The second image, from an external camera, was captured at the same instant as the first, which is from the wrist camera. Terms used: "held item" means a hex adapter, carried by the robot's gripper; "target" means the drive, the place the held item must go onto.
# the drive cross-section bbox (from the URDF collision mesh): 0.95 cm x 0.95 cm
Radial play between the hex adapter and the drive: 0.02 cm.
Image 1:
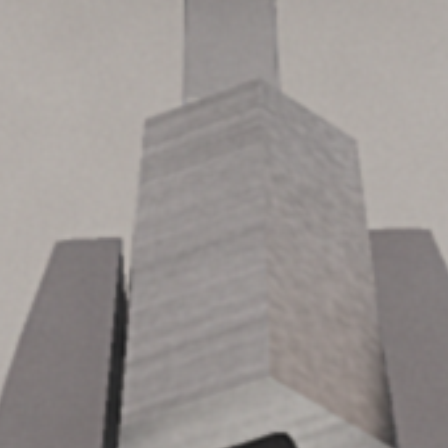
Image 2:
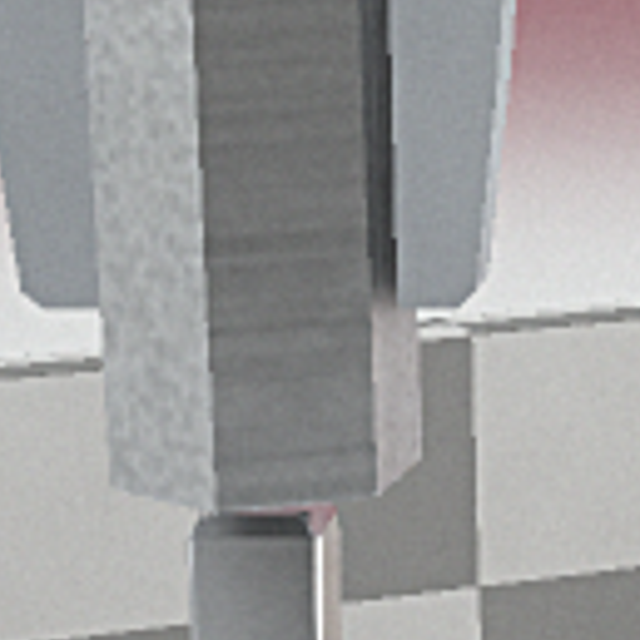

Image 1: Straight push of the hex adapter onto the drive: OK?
No. Twist the hex adapter 21.4° clockwise, as seen from its rear end. Move the hex adapter 1 mm to the left and 2 mm toward the viewer. Then guide it straight on.
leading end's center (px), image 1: (243, 178)
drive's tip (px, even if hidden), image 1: (233, 148)
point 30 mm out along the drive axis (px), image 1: (237, 353)
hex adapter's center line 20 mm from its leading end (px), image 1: (245, 315)
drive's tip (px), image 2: (262, 502)
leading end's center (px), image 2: (268, 475)
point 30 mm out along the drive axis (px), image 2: (247, 87)
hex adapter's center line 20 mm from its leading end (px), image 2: (256, 199)
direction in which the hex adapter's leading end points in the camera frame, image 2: [0.01, 0.98, 0.20]
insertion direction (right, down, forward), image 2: [0.00, 0.98, 0.18]
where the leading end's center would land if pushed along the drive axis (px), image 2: (270, 508)
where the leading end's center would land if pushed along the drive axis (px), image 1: (243, 165)
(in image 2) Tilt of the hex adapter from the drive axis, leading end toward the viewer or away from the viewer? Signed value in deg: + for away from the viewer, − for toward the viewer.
1.0
